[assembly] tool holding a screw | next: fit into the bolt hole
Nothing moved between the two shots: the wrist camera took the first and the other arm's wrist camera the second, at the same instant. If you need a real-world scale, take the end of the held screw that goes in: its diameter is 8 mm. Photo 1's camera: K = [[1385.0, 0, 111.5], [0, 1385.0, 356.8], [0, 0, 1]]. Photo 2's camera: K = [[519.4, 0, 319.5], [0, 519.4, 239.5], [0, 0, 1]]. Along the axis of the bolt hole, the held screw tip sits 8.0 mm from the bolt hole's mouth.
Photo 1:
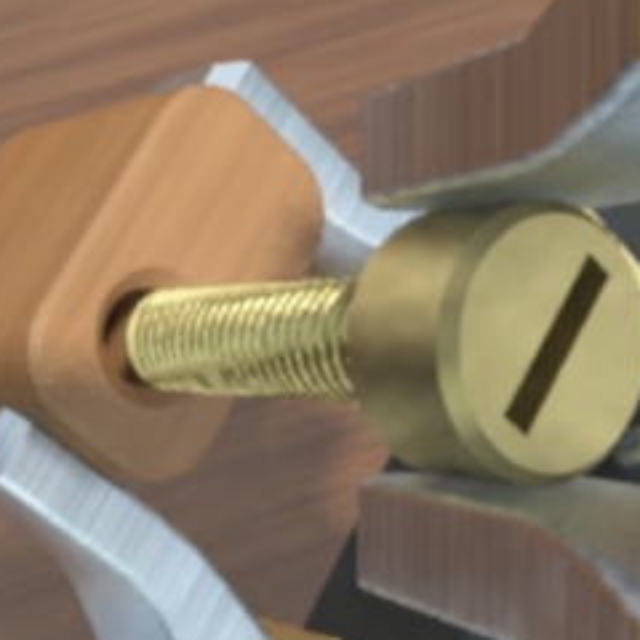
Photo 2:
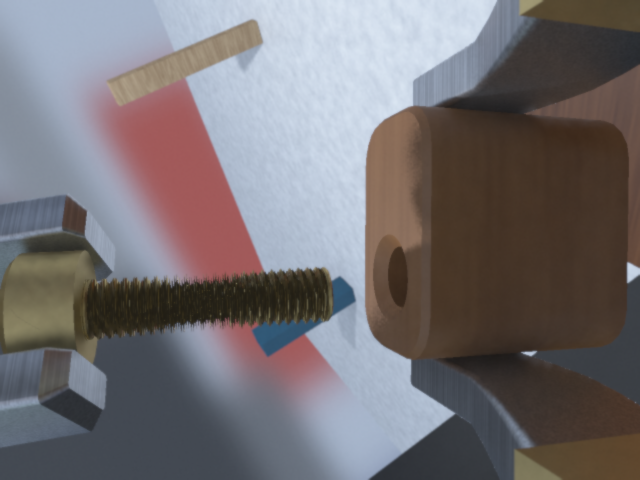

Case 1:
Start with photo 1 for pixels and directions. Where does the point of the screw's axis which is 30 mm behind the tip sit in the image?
[433, 342]

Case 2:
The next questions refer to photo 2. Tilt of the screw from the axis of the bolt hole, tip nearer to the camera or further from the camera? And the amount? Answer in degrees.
nearer, 3°

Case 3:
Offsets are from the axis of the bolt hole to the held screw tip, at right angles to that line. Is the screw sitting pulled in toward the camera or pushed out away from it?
Pushed out away from the camera, 3.7 mm.

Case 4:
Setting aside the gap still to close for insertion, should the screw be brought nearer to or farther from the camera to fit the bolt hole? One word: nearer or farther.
nearer

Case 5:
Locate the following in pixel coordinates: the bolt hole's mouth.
[389, 276]

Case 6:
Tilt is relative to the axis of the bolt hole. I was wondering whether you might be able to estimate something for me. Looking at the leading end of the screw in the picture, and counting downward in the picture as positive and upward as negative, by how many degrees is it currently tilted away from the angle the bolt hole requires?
-2°

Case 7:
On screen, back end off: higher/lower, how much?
Lower, 2°

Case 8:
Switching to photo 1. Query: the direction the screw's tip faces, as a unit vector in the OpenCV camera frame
[-0.48, -0.02, 0.88]

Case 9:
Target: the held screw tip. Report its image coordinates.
[168, 338]

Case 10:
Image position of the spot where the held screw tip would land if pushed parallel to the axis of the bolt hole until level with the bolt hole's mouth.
[113, 338]

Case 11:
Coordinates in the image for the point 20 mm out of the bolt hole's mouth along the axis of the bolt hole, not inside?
[312, 337]

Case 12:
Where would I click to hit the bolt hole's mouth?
[156, 337]

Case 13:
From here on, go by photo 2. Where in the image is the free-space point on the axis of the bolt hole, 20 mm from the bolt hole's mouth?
[245, 279]

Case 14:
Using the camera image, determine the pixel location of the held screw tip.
[326, 293]

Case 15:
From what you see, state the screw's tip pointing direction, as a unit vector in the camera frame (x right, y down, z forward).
[0.97, -0.04, 0.23]

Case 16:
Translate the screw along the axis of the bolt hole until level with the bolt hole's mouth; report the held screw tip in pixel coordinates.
[379, 292]

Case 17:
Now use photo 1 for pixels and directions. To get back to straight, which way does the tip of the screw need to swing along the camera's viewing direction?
Toward the camera

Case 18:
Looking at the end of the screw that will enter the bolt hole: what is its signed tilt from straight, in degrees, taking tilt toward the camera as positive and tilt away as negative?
-4°
